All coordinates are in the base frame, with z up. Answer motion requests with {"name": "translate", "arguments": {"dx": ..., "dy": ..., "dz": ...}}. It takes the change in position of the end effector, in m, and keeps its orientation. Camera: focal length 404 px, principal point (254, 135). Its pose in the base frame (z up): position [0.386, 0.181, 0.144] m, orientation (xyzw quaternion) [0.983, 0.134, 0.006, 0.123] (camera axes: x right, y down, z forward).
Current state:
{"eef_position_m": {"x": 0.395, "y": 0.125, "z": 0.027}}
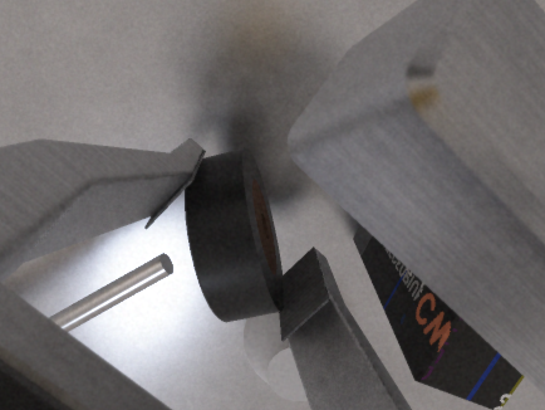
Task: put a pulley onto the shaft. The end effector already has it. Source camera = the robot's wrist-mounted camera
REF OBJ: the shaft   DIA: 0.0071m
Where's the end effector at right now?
{"x": 0.395, "y": 0.125, "z": 0.027}
